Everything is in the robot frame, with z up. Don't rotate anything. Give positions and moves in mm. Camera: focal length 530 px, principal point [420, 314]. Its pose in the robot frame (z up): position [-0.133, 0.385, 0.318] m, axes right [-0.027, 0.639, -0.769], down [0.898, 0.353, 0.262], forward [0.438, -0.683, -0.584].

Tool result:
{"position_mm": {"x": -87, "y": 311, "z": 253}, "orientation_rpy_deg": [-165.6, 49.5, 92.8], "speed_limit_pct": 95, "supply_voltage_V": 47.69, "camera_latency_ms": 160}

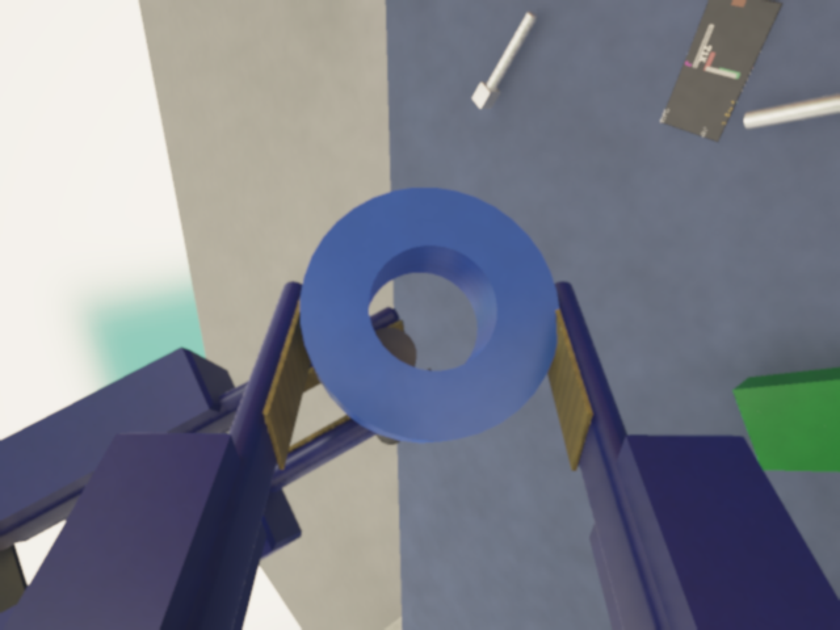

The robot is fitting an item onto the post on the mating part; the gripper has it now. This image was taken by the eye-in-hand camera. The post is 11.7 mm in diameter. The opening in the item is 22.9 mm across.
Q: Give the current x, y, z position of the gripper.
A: {"x": -87, "y": 311, "z": 253}
